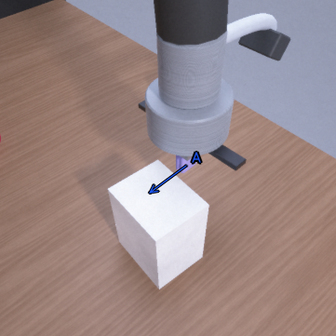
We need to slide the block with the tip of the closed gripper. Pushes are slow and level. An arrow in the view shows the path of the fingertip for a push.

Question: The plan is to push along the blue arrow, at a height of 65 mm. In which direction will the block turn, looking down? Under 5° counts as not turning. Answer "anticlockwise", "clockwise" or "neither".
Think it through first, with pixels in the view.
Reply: The push goes from (186, 165) to (150, 192).
In the view, it goes mostly left.
The center of mass is at (158, 225). Projected to the push's height, it's at (158, 214).
The push's line passes above the center of mass.
Pushing left, above the center of mass, turns it counterclockwise.
Answer: anticlockwise
